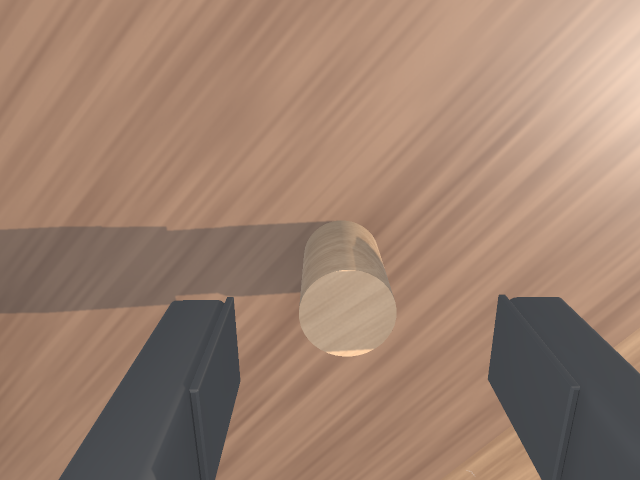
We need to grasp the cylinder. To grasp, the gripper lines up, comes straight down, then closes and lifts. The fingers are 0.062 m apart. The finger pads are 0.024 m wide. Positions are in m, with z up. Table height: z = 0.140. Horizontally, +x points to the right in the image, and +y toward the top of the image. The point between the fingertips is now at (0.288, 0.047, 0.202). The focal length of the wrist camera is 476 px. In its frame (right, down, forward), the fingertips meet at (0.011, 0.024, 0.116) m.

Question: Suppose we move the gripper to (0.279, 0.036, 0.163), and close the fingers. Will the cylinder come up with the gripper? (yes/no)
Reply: yes

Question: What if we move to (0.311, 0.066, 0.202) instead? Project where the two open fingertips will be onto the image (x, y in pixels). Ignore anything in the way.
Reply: (330, 267) and (601, 265)

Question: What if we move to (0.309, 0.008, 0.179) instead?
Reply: (322, 405) and (518, 404)

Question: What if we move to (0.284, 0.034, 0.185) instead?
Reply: (232, 347) and (450, 345)
